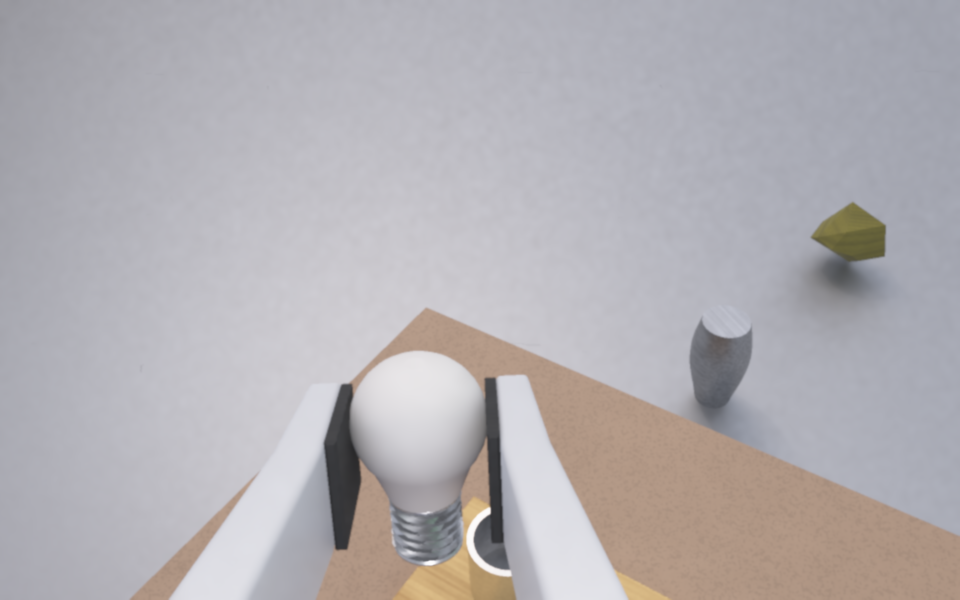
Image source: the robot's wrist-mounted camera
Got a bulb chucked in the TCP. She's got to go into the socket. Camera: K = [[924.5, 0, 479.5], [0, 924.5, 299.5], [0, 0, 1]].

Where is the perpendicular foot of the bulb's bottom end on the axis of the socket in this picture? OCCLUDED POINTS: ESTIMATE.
[508, 518]
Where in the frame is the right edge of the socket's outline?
[544, 536]
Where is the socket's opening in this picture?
[509, 538]
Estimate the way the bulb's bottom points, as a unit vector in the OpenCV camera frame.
[0.03, 0.86, 0.51]
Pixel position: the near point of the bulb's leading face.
[429, 567]
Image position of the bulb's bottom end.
[428, 541]
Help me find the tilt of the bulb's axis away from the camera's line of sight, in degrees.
45°
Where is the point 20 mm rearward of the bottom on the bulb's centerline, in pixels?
[422, 461]
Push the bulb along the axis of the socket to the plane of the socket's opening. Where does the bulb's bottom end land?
[431, 561]
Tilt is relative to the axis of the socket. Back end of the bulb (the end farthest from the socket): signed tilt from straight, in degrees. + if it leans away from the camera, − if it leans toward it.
11°
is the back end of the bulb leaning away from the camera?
yes
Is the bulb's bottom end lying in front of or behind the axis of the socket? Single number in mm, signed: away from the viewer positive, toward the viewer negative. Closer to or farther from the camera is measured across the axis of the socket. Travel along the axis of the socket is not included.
-3.9
